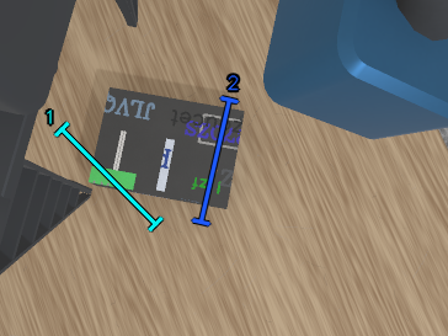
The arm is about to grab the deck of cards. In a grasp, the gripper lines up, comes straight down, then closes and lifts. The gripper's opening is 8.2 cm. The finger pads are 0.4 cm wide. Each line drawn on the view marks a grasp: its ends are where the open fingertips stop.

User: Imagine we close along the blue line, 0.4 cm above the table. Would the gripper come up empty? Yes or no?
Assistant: No
